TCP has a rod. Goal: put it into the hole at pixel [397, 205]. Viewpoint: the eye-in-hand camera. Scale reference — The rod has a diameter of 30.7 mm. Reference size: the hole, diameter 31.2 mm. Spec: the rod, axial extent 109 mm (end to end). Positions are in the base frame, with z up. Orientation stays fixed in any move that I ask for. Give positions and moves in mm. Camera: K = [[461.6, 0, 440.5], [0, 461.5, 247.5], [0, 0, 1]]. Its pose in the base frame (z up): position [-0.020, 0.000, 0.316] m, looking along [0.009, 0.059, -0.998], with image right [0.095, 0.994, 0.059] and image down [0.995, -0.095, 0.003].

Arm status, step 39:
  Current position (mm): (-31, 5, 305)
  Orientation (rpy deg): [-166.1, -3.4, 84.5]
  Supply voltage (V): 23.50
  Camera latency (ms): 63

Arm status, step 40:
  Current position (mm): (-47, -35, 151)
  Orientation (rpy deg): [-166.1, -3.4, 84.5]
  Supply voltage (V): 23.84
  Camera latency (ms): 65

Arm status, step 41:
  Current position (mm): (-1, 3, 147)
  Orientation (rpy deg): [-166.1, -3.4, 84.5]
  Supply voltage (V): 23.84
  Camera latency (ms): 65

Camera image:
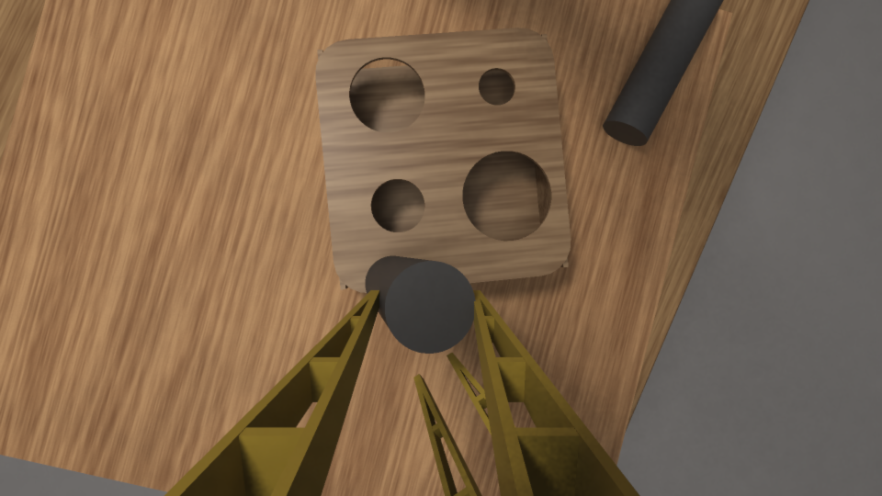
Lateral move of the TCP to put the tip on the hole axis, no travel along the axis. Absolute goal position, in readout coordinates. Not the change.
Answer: (-45, 10, 147)
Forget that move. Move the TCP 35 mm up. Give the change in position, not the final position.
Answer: (0, 0, 35)
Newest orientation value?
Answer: [-166.1, -3.4, 84.5]
